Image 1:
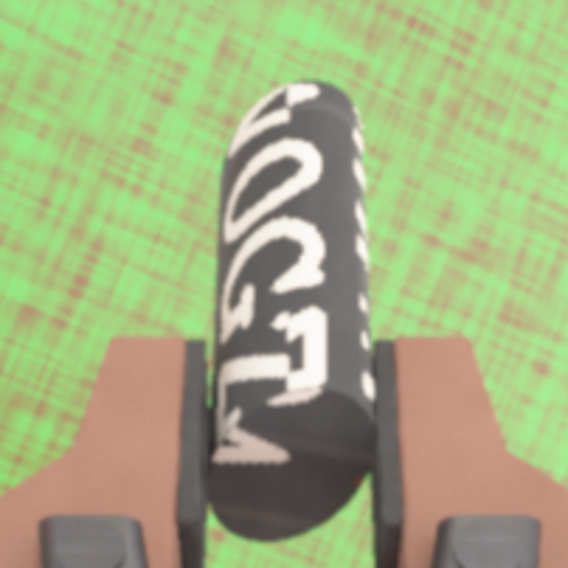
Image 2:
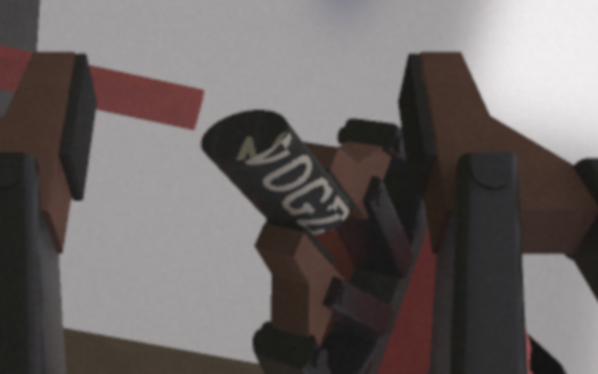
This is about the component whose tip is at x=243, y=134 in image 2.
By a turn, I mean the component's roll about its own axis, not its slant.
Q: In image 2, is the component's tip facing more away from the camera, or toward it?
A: toward
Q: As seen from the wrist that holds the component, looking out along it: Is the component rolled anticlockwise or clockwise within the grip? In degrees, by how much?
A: clockwise, 18°
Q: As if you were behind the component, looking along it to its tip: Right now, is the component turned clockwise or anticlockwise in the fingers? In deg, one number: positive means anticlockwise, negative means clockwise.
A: -18
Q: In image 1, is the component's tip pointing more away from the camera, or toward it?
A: away
